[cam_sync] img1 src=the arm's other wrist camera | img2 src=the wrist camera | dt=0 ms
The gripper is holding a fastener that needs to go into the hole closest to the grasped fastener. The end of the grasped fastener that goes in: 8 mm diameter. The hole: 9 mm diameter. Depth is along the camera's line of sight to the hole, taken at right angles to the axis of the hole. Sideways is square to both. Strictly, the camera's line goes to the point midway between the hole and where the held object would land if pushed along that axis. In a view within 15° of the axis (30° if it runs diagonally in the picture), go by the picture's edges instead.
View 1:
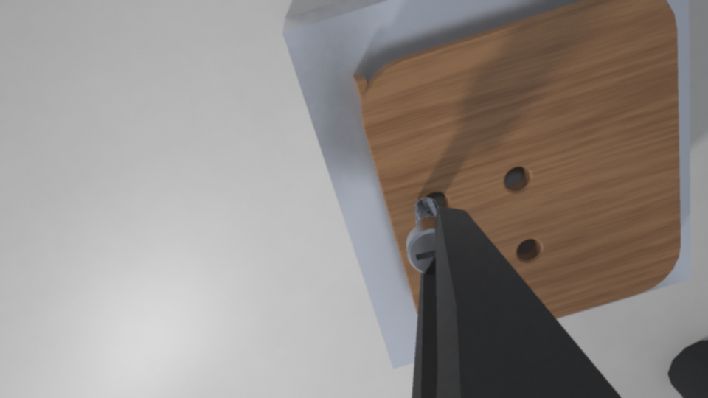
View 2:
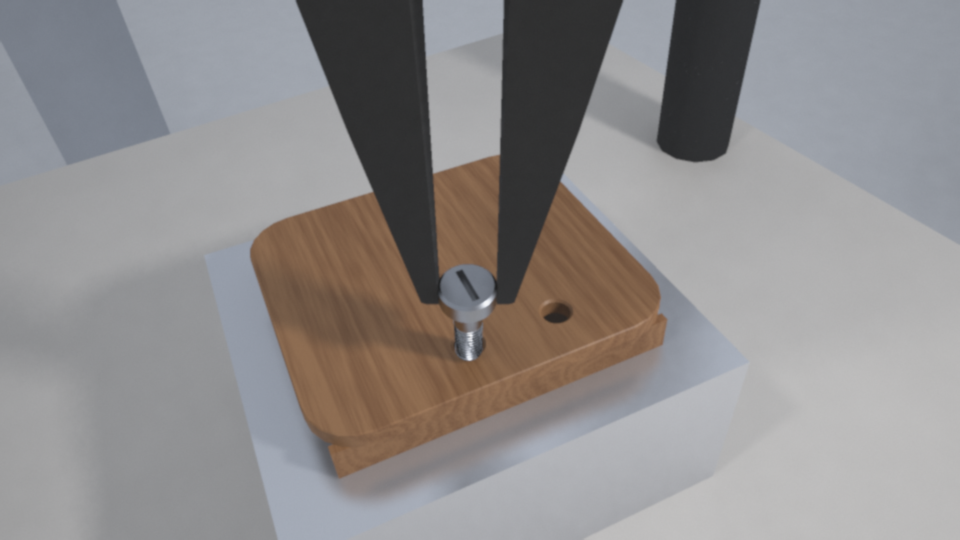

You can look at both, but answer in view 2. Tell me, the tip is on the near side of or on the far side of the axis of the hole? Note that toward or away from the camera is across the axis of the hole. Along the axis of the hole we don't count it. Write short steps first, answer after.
View 2: tip at [468, 349], hole at [468, 344]
View 1: tip at [426, 207], hole at [436, 204]
Let g be the gap along the axis, d the offset away from view 2's camera, and s the offset to the right in view 2
s ≈ 0.0 mm
In view 2 it looks -1.6 mm out along the axis: 0.66 g + 0.75 d = -1.6
In view 1 it looks -3.3 mm across the axis (right is positive): 0.8 d - 0.59 s = -3.3
Solving: g = 2.3 mm, d = -4.1 mm
=> Near side
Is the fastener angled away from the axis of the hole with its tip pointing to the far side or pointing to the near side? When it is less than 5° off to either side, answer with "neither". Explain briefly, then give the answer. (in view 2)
If it were straight, the fastener would be seen about 41° from end-on
It's seen about 32° from end-on
Its back end leans 41 - 32 = 9° to the near side, so its tip points to the far side
=> Far side
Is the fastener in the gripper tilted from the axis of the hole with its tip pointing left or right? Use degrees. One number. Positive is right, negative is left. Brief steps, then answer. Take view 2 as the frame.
Tip at [468, 349]
30 mm back along its center line: [467, 285]
If it were straight, that would be at [461, 272]
The difference has a component of 4.6 px right
At about 3.93 px/mm, that's 4.6 / 3.93 = 1.2 mm
Its back end leans asin(1.2 / 30) = 2° that way, so its tip points left
=> -2
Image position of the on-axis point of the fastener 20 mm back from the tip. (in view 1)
[431, 236]
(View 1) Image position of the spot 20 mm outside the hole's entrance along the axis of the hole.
[452, 231]
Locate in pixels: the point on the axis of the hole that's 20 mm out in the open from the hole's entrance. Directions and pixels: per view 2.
[463, 295]
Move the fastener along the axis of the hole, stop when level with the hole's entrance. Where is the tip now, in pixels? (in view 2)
[469, 354]
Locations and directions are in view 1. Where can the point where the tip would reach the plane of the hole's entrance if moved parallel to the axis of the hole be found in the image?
[424, 204]
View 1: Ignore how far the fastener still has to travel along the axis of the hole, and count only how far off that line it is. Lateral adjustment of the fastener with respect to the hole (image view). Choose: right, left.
Right
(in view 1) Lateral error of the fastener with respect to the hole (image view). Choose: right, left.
Left
